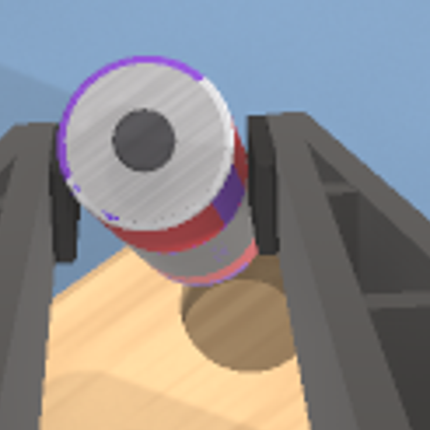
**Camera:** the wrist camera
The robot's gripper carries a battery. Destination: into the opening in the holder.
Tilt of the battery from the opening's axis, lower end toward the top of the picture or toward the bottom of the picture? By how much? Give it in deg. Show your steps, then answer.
Lower end at [199, 217]
50 mm back along its center line: [145, 142]
If it were straight, that would be at [202, 73]
The difference has a component of 67.3 px toward the bottom of the picture
At about 11.96 px/mm, that's 67.3 / 11.96 = 5.6 mm
Its rear end leans asin(5.6 / 50) = 6° that way, so its lower end points toward the top of the picture
Final answer: Up, 6 degrees

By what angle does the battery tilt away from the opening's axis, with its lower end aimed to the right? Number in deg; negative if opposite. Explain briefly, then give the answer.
Lower end at [199, 217]
50 mm back along its center line: [145, 142]
If it were straight, that would be at [202, 73]
The difference has a component of 57.1 px to the left
At about 12.46 px/mm, that's 57.1 / 12.46 = 4.6 mm
Its rear end leans asin(4.6 / 50) = 5° that way, so its lower end points to the right
Final answer: 5

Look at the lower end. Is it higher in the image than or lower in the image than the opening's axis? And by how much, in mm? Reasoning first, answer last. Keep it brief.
Lower end at [199, 217], opening at [249, 303]
Gap along the axis ≈ 16.4 mm
Pushed straight in, it lands at [198, 251]
Its miss has a component of 51.5 px toward the top of the picture
Scale that way ≈ 8.79 px/mm
Offset = 51.5 / 8.79 = 5.9 mm
Final answer: Higher, 5.9 mm

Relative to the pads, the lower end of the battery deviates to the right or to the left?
Right

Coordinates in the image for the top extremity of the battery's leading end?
[199, 149]

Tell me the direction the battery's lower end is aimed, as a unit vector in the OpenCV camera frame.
[0.06, 0.12, 0.99]
